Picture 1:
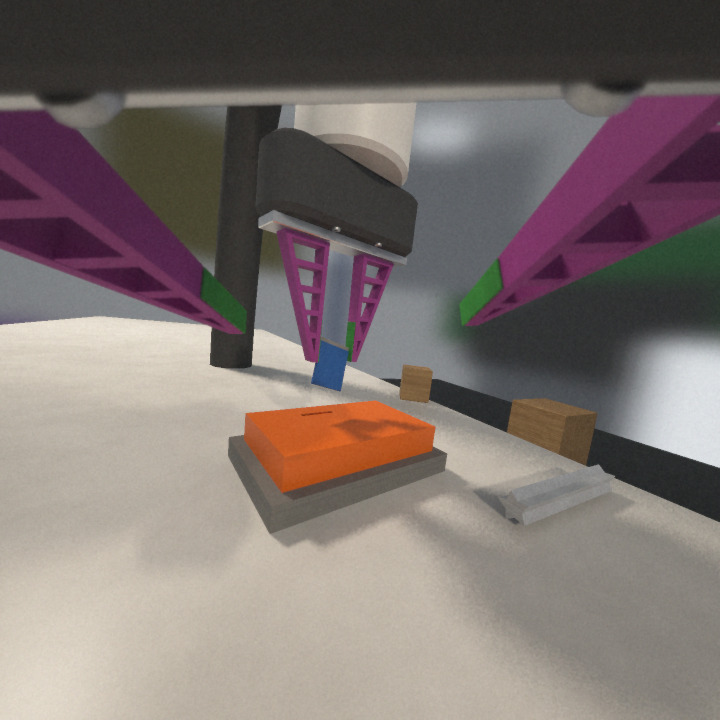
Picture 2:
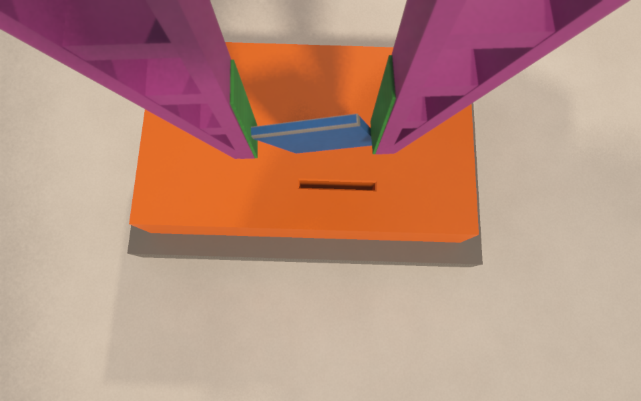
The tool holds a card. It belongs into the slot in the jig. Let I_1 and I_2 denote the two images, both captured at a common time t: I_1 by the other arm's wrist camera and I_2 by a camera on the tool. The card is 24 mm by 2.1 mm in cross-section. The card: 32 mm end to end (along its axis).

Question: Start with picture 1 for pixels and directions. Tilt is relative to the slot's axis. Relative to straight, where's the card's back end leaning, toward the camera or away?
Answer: It's leaning away from the camera.
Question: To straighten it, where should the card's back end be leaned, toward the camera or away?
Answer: It should be leaned toward the camera.
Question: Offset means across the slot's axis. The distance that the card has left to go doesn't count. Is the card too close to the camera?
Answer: Yes.
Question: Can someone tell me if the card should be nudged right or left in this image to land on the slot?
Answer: It should be nudged left.
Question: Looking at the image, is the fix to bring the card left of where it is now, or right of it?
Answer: The fix is to bring it left.
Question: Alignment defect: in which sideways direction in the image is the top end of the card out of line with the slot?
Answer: Right
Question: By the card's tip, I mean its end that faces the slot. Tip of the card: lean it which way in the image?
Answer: Right
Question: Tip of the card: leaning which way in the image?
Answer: Left
